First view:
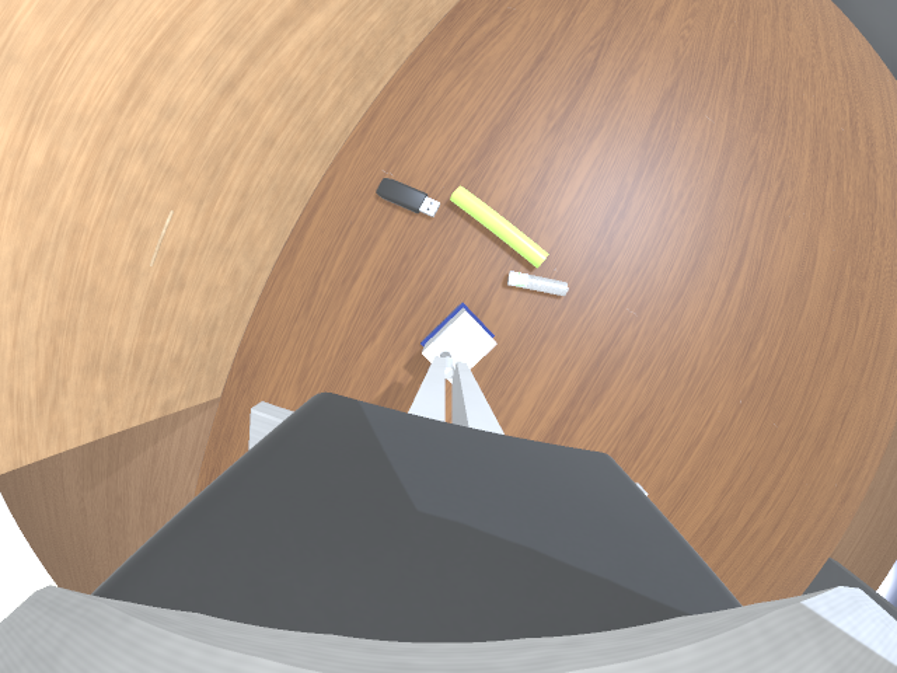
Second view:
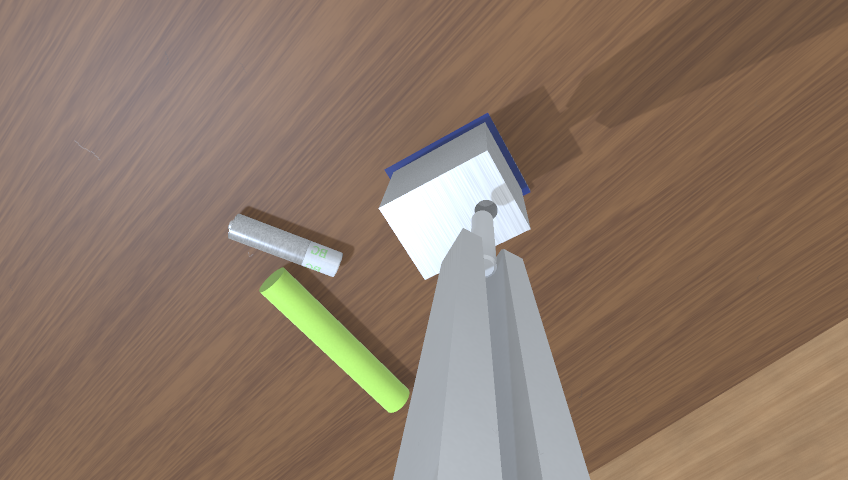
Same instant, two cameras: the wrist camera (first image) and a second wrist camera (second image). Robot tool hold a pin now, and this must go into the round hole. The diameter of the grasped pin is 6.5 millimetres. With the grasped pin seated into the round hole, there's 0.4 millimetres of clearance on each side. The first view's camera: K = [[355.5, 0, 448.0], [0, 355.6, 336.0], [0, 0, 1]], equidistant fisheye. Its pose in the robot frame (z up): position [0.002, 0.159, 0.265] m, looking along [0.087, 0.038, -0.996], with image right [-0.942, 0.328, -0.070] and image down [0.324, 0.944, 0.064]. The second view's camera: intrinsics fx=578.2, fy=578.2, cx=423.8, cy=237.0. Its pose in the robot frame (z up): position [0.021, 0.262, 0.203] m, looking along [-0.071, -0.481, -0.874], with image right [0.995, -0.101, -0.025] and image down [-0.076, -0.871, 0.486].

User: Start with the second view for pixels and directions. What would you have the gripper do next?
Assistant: Move the pin 1 mm to the right and 1 mm away from the viewer. Then slide it straight in.
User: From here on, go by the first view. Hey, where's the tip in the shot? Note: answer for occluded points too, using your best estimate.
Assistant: [448, 361]
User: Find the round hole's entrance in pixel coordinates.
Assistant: [445, 356]
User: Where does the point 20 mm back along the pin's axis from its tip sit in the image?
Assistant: [448, 368]
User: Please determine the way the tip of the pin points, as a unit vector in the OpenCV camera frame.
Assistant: [0.00, -0.14, 0.99]
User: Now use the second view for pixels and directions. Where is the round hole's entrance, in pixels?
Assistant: [486, 210]
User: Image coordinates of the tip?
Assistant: [482, 219]
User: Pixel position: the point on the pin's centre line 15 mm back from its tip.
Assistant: [482, 240]
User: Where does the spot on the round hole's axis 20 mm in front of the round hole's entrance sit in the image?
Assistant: [487, 236]
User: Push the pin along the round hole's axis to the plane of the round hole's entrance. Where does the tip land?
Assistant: [481, 206]
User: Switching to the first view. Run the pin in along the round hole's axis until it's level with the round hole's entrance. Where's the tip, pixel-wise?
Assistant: [448, 358]
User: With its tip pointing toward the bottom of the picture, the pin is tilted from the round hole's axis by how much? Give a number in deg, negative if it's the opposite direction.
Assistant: 0
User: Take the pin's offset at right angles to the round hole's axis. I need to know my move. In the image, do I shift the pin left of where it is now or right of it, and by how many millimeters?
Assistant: Left of it, 2 mm
